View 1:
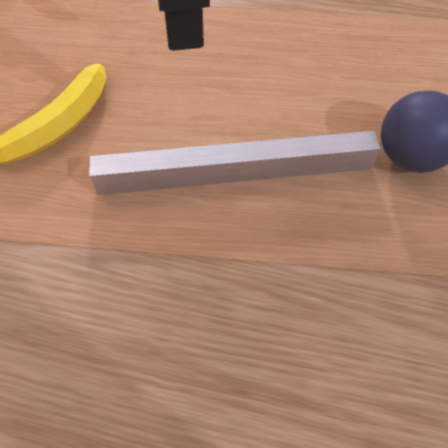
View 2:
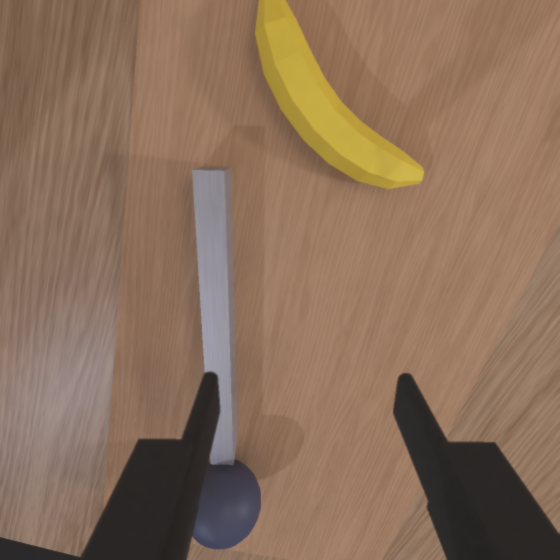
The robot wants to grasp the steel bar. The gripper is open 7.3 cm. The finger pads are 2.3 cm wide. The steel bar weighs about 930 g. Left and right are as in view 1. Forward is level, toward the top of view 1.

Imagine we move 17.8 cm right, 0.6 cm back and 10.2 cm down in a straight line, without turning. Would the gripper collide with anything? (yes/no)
yes
